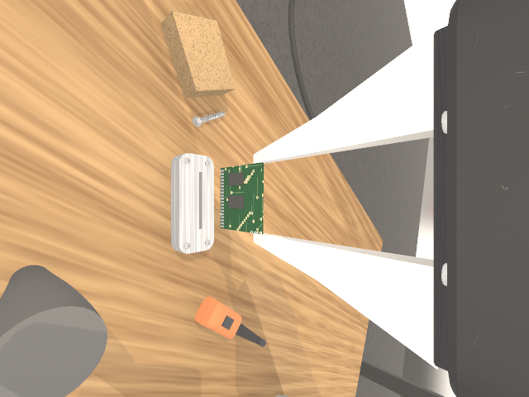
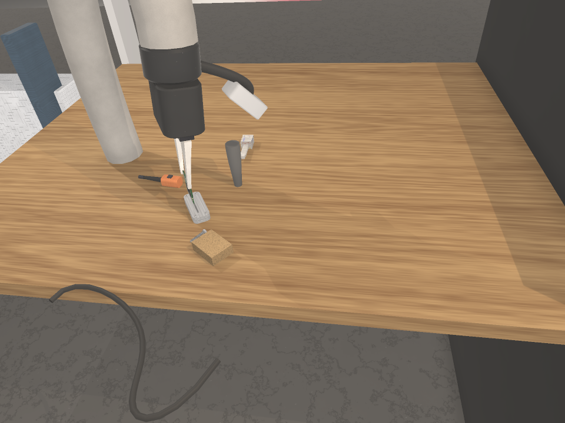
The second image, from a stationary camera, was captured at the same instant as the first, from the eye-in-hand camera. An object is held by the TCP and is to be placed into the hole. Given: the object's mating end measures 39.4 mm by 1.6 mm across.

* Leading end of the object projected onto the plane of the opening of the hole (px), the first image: [204, 198]
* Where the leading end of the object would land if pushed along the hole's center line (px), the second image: [193, 206]
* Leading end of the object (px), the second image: [190, 196]
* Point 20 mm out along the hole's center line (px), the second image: [192, 195]
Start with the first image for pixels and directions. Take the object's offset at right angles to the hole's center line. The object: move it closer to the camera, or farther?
Closer
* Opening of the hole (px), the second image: [194, 205]
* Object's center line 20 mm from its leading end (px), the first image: [241, 198]
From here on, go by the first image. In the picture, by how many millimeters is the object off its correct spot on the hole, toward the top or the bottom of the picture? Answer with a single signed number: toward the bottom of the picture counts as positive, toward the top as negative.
-1.5 mm
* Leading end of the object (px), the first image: [221, 198]
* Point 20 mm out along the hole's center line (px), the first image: [217, 200]
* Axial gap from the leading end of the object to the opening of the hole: 19.3 mm
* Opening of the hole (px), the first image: [200, 200]
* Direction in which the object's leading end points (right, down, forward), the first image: [-0.74, 0.00, 0.67]
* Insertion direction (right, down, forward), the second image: [0.06, 0.77, 0.63]
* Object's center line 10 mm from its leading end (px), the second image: [189, 191]
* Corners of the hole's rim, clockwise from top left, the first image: [199, 171], [202, 171], [202, 228], [199, 229]
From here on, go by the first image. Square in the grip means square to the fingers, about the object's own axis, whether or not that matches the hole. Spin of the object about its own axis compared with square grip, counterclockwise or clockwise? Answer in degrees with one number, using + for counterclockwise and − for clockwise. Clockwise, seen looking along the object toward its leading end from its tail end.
0
